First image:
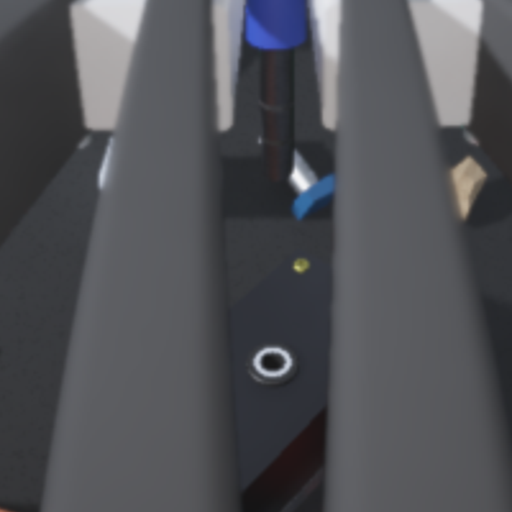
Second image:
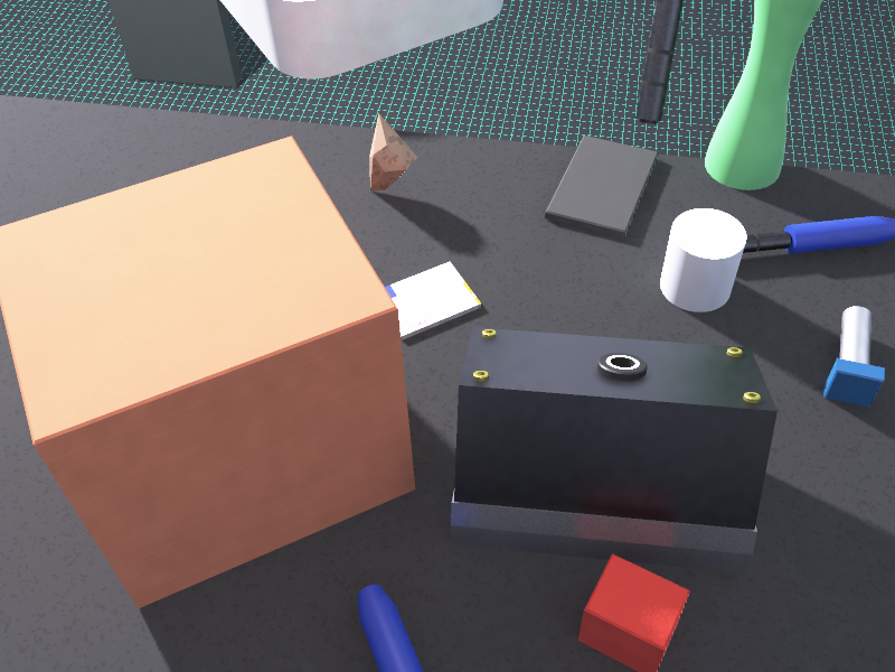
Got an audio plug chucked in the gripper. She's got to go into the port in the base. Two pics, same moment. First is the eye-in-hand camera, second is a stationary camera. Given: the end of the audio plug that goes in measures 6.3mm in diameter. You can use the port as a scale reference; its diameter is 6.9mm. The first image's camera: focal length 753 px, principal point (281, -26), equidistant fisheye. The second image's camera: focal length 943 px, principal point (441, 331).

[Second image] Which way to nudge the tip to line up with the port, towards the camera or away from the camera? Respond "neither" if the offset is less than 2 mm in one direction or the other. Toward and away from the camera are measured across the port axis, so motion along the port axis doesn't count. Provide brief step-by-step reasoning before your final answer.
The second image: tip at (647, 122), port at (622, 362)
The first image: tip at (278, 175), port at (272, 361)
Let g be the gap along the axis, d the offset away from the second image's camera, and s the offset to the right in the second image
s ≈ -0.6 mm
In the second image it looks 59.6 mm out along the axis: 0.91 g + 0.42 d = 59.6
In the first image it looks 1.4 mm across the axis (right is positive): -0.71 d + 0.71 s = 1.4
Solving: g = 66.7 mm, d = -2.6 mm
Answer: away
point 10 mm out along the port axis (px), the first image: (272, 339)
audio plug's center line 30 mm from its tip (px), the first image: (276, 36)
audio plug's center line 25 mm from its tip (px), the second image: (667, 16)
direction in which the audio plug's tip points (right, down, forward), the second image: [-0.11, 0.93, 0.34]
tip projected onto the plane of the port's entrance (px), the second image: (619, 366)
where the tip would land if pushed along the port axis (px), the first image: (278, 369)
